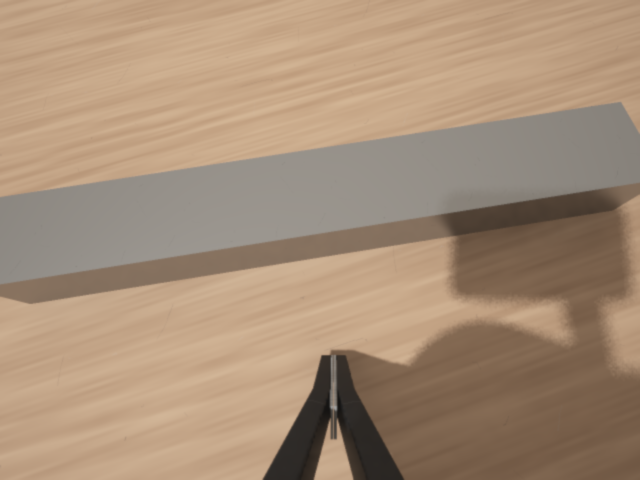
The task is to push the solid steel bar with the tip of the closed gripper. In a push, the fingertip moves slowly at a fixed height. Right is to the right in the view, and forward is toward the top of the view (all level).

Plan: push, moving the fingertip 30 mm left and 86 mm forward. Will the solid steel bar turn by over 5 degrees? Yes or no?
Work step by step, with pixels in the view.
The push goes from (333, 367) to (270, 182).
In the view, it goes mostly up.
The center of mass is at (319, 205). Projected to the push's height, it's at (320, 214).
The push's line passes left of the center of mass.
Pushing up, left of the center of mass, turns it clockwise.
Answer: Yes
